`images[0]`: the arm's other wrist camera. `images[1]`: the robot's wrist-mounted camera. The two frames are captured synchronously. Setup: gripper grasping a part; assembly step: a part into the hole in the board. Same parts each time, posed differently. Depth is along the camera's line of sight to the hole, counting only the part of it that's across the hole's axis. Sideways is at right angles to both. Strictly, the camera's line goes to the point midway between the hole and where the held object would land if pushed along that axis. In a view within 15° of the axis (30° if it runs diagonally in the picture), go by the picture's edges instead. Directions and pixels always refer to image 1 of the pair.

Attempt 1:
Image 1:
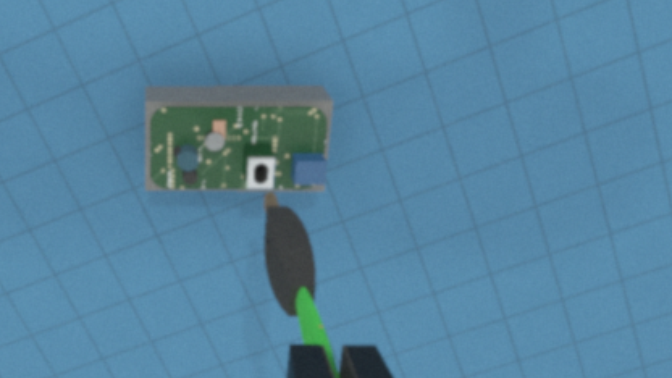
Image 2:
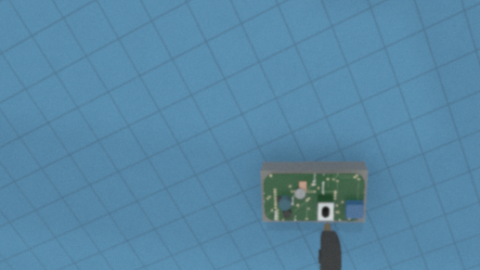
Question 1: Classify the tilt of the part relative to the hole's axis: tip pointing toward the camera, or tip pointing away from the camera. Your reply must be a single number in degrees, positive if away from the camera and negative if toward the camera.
0
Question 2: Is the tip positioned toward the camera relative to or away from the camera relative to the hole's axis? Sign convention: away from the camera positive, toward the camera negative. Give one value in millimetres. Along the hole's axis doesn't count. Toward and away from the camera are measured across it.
0.0
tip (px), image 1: [269, 201]

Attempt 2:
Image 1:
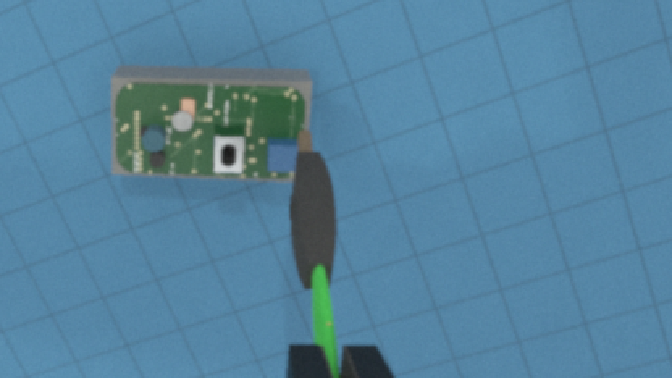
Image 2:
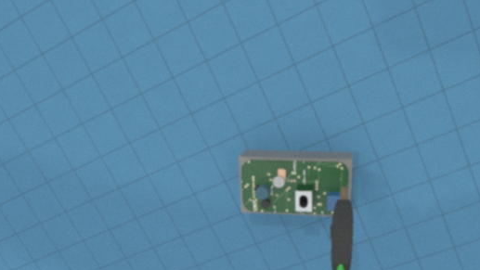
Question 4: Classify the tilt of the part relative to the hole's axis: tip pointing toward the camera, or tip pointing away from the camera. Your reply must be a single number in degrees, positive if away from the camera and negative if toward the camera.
-19
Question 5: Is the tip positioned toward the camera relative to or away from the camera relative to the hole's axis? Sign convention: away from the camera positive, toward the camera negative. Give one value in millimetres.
-5.0
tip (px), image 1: [304, 138]

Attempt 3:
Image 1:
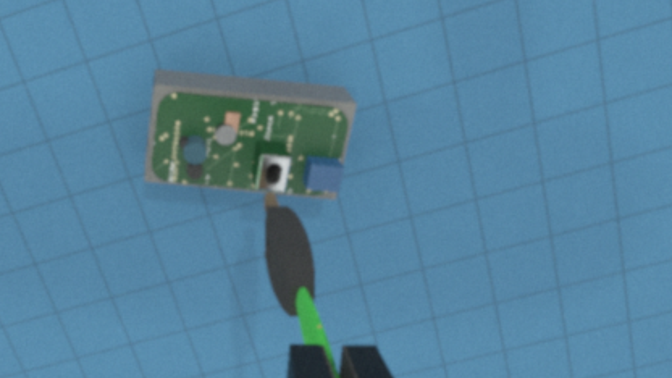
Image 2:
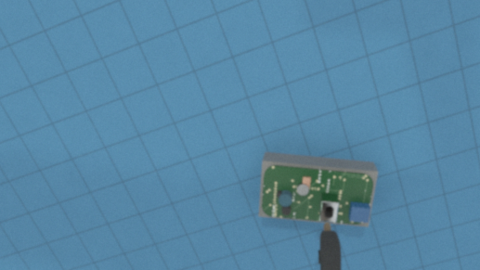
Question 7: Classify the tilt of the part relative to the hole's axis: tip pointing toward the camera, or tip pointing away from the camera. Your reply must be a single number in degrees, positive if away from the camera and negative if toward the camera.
0
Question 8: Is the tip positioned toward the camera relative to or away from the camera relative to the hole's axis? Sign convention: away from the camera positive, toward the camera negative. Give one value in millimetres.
7.2
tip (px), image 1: [269, 201]

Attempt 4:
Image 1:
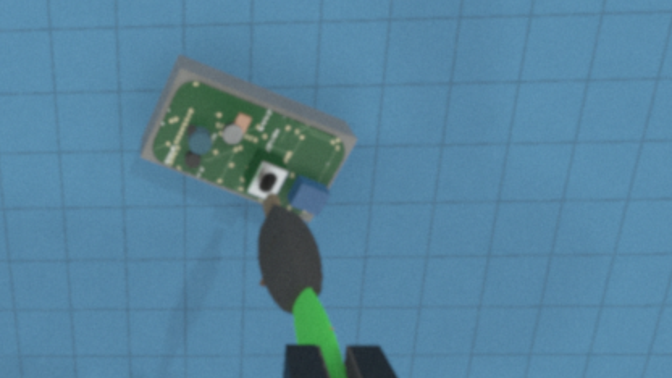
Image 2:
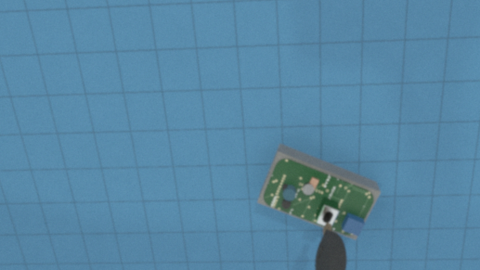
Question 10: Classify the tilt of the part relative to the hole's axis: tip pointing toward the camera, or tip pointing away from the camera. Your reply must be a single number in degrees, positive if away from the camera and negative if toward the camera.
0
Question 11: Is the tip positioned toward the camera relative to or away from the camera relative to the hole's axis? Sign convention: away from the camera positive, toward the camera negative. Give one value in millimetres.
1.3
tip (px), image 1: [269, 201]

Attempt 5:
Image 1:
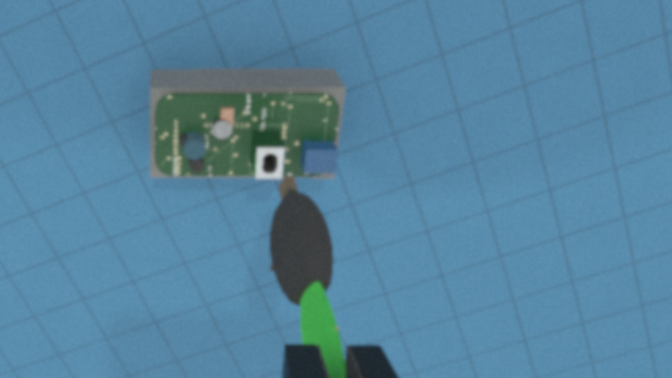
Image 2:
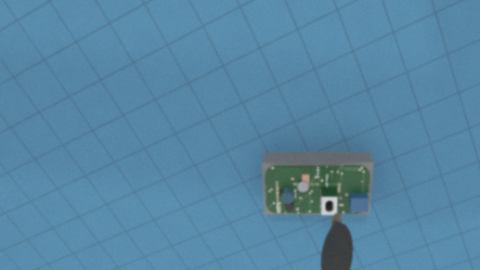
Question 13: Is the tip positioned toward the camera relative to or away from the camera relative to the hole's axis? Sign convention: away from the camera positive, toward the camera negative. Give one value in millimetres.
-0.4
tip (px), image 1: [286, 183]

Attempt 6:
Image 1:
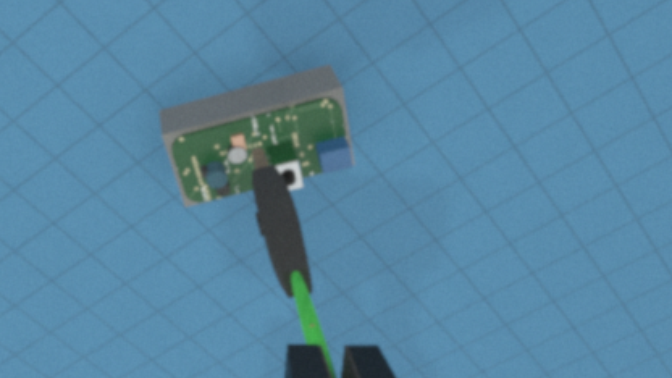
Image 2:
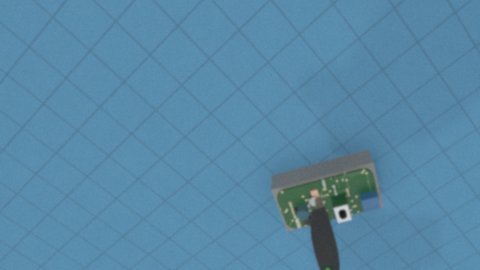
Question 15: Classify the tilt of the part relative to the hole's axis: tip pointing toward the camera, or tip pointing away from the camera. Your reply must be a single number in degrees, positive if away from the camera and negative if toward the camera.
0
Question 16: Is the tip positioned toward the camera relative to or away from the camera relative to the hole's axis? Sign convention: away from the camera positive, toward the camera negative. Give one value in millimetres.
-30.2
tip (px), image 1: [258, 155]
